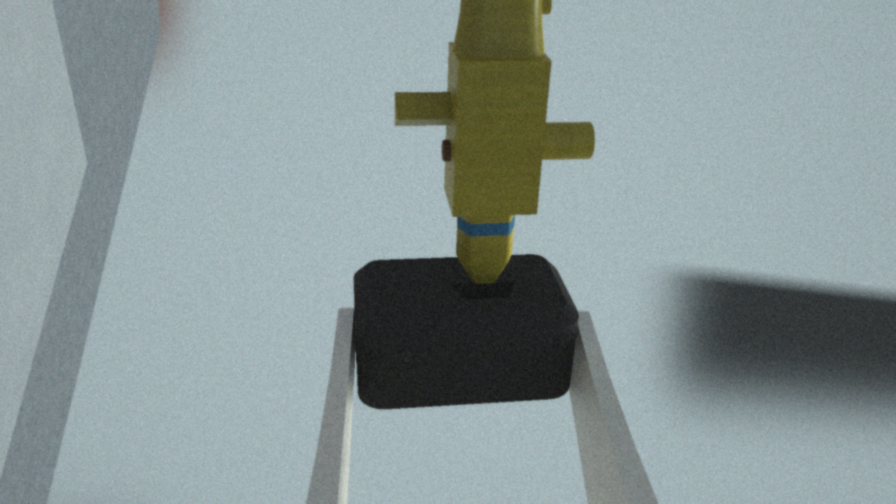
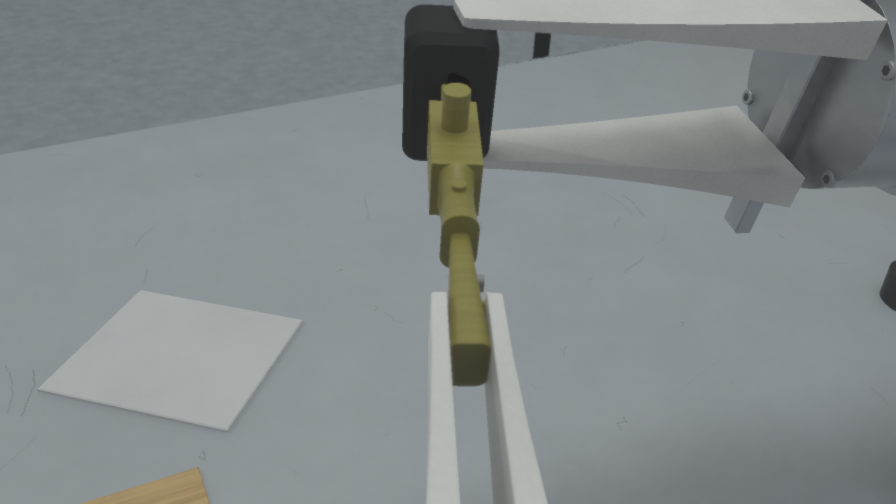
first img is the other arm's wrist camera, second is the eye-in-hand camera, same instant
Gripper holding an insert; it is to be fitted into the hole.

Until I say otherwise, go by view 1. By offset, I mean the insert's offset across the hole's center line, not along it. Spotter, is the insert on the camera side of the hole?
No

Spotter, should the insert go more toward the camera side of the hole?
Yes

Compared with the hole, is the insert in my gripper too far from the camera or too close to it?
It's too far from the camera.
